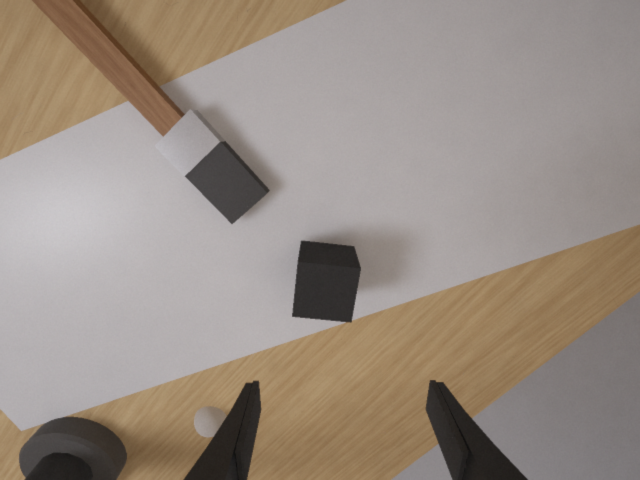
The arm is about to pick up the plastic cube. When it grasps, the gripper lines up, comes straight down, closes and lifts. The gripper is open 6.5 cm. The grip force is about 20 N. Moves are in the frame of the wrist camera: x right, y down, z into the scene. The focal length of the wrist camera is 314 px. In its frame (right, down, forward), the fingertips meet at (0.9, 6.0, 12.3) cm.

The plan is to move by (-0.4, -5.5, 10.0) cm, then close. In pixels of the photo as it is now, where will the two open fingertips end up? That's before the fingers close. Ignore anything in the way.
(282, 247) and (373, 247)

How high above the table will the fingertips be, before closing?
2.1 cm

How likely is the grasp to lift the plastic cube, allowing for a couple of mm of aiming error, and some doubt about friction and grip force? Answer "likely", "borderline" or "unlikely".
borderline

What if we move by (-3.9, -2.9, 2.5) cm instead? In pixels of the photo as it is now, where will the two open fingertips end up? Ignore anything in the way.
(187, 307) and (326, 307)

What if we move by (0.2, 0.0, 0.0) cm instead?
(265, 394) and (432, 394)

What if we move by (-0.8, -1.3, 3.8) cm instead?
(259, 333) and (387, 332)
